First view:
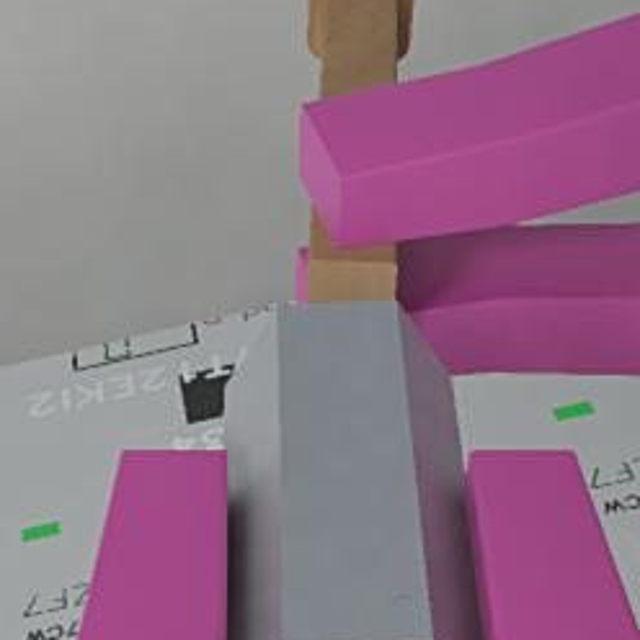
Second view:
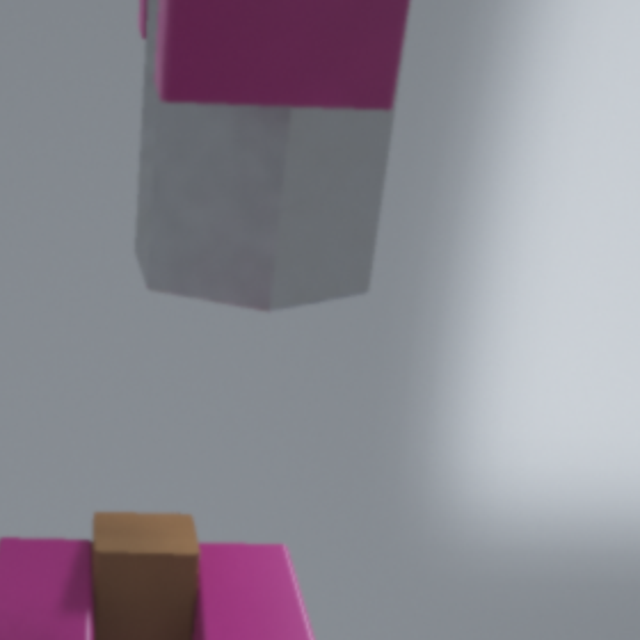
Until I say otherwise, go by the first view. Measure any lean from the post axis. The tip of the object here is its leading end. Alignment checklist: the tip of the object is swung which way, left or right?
left
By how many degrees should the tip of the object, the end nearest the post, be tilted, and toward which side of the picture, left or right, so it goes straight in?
4° to the right
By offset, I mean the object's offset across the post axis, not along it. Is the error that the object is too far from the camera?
No
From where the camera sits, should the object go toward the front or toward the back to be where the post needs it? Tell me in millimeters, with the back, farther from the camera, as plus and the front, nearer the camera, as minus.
+7.6 mm
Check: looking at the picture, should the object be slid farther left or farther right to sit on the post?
Farther right
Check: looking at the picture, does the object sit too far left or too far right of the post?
Too far left
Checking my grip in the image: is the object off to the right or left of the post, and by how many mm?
Left, 0.9 mm
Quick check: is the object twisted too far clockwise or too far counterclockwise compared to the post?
clockwise
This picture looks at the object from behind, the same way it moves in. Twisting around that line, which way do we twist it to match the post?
Counterclockwise.
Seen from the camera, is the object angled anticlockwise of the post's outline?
No
